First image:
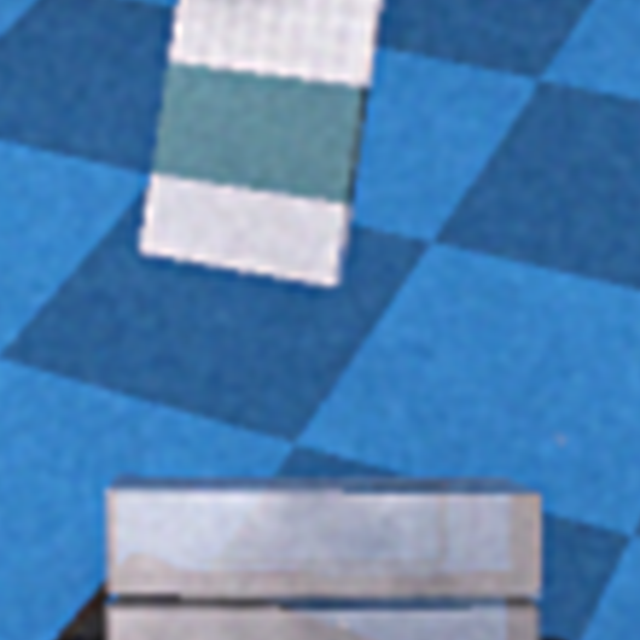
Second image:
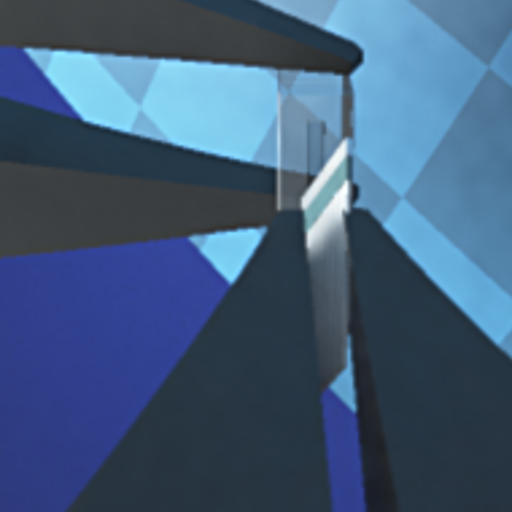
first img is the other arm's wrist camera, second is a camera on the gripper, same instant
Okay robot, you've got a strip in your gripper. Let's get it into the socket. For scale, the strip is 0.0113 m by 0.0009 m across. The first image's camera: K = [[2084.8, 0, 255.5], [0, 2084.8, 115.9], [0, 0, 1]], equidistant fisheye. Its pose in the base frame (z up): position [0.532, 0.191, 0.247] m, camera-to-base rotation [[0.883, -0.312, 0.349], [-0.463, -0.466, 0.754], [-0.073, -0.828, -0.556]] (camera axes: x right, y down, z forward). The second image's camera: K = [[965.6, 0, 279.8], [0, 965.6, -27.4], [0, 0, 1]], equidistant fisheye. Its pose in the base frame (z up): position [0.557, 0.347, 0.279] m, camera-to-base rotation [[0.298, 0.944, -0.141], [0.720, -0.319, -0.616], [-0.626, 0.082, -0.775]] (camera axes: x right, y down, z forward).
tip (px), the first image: [238, 268]
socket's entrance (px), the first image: [319, 485]
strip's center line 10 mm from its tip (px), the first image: [267, 73]
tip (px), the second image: [327, 170]
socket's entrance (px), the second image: [316, 164]
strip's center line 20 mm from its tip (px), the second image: [321, 265]
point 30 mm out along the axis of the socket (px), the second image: [329, 273]
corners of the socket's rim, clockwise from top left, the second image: [309, 124], [324, 124], [323, 203], [309, 203]
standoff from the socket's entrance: 10.9 mm
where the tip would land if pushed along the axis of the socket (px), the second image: [322, 137]
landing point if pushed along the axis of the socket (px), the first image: [235, 483]
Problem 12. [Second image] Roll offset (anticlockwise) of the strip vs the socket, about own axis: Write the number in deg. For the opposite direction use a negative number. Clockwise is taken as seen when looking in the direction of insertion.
-30
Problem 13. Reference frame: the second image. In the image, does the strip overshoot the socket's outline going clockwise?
Yes.
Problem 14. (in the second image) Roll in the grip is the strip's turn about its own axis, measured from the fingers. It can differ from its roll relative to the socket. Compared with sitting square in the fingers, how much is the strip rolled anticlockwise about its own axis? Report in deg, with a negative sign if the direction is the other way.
-30
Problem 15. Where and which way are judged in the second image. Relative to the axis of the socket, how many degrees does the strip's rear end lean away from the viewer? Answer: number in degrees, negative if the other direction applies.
7
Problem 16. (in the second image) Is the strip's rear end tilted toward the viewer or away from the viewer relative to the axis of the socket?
away
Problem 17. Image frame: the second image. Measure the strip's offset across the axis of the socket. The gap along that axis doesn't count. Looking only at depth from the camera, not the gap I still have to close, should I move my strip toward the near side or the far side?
Toward the far side.
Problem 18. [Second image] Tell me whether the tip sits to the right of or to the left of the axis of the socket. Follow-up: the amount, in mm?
right, 1.3 mm
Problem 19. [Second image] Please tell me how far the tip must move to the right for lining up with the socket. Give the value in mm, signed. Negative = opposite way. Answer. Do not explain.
-1.3
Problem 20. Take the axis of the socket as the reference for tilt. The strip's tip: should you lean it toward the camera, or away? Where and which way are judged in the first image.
toward
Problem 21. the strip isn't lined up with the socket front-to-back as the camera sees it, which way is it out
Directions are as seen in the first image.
back, away from the camera
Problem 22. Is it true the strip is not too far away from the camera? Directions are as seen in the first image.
No
